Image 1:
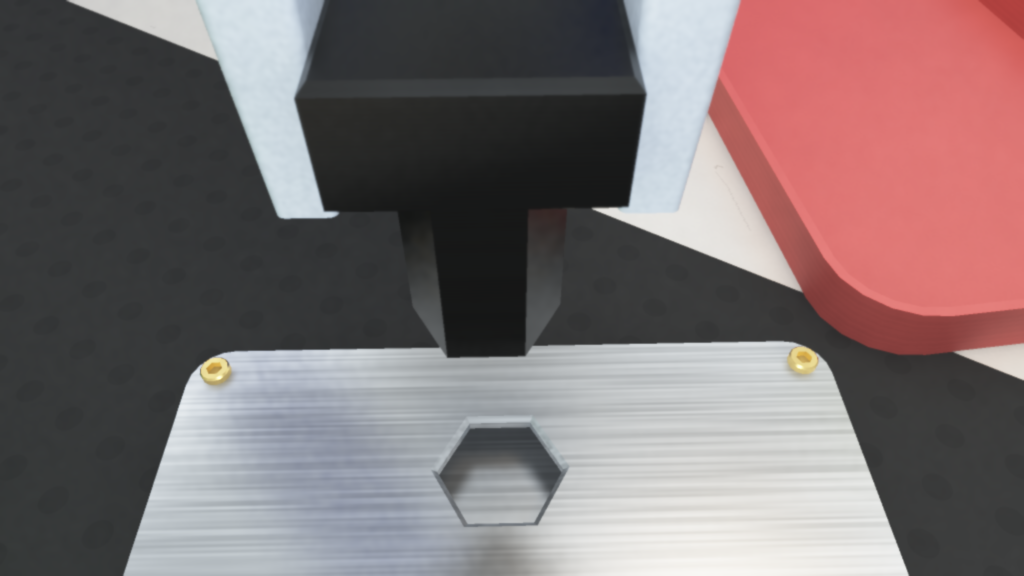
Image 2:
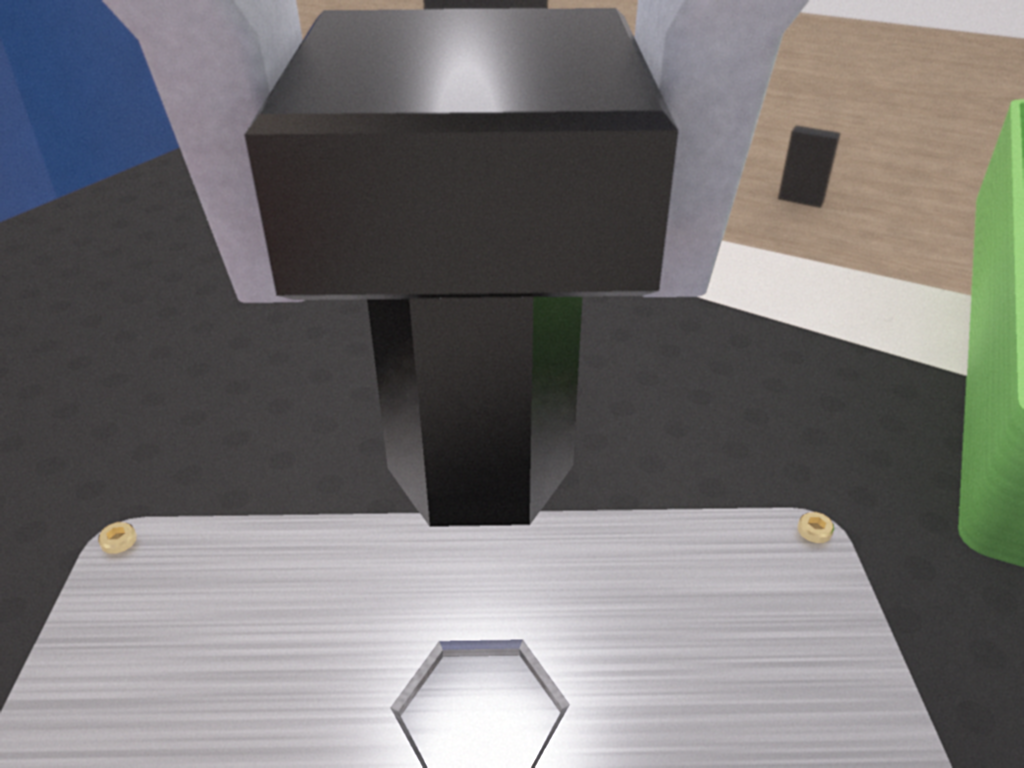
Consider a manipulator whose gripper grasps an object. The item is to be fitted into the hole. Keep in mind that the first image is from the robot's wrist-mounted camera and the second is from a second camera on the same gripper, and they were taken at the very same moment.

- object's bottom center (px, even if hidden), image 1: (486, 310)
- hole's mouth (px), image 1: (500, 468)
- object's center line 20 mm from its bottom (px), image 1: (482, 204)
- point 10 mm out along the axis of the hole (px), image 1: (499, 441)
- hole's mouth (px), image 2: (480, 706)
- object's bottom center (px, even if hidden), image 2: (480, 474)
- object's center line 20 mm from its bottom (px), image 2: (475, 324)
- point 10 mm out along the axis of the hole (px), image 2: (478, 664)
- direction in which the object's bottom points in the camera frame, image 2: [0.00, 0.79, 0.61]
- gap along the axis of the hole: 45.9 mm
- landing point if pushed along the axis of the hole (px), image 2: (488, 706)
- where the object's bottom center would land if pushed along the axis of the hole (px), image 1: (494, 467)
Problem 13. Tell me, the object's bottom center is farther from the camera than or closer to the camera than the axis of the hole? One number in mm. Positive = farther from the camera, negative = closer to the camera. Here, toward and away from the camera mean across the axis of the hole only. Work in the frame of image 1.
0.2
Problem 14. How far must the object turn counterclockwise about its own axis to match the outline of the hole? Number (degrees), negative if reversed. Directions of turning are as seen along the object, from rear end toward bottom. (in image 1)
0
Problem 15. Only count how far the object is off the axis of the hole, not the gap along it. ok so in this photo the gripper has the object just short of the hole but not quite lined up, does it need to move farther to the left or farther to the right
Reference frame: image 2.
farther to the left
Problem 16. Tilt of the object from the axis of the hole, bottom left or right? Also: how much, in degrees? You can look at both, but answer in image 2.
0°
